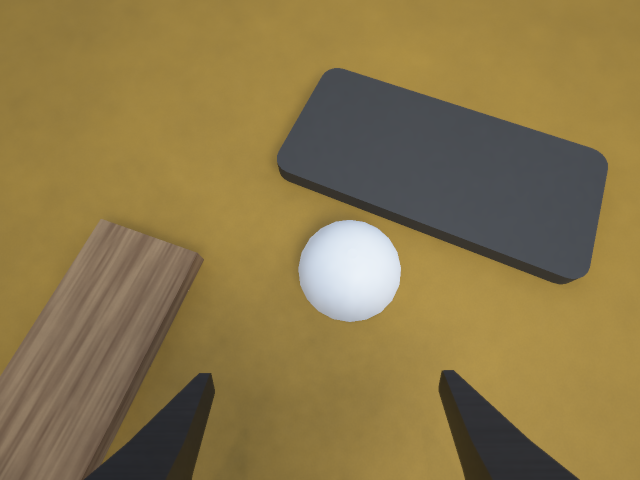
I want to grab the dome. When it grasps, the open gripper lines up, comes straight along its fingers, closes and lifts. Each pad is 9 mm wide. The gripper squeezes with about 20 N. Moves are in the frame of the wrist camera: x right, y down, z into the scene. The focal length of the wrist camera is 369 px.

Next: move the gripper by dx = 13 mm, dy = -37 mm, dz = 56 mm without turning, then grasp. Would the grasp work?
No

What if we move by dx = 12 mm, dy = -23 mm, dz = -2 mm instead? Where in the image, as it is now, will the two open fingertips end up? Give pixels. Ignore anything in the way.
[251, 307] and [482, 304]

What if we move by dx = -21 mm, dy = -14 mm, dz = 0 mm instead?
[144, 334] and [371, 331]

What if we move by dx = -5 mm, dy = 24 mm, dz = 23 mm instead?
[216, 423] and [404, 422]

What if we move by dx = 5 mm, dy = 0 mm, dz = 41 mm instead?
[253, 343] and [419, 341]

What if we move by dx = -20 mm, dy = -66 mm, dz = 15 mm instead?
[167, 170] and [367, 167]

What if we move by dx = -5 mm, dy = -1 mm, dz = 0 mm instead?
[197, 376] and [423, 374]

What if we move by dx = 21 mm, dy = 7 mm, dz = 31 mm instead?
[291, 367] and [469, 365]
